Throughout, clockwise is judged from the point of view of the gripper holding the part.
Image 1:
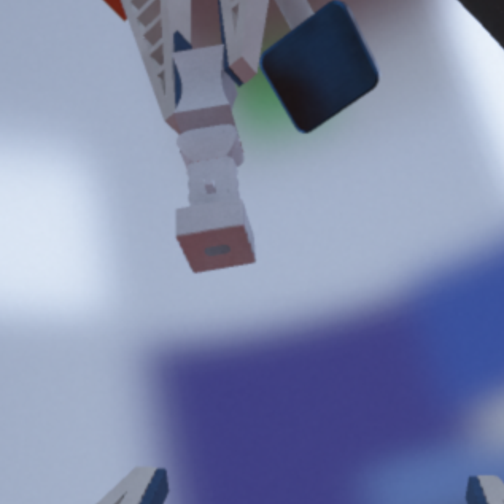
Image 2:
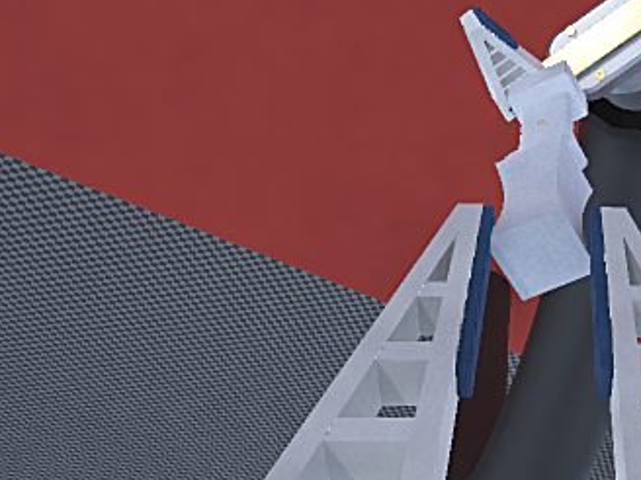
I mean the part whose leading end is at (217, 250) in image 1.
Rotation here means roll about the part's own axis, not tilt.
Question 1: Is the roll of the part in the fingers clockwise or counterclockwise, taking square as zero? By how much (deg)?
28° counterclockwise
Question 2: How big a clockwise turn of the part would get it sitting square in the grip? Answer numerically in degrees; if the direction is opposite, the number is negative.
28
